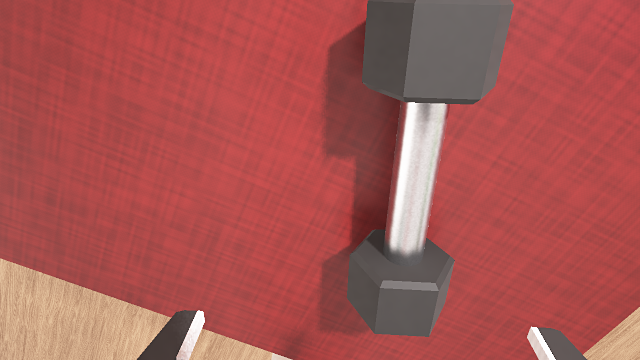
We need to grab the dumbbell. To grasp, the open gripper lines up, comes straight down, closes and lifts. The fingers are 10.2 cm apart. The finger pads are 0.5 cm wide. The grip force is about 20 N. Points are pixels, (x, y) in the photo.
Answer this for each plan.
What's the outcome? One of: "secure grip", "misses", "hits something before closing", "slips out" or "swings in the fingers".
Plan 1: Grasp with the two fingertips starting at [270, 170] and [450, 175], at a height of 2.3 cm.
secure grip
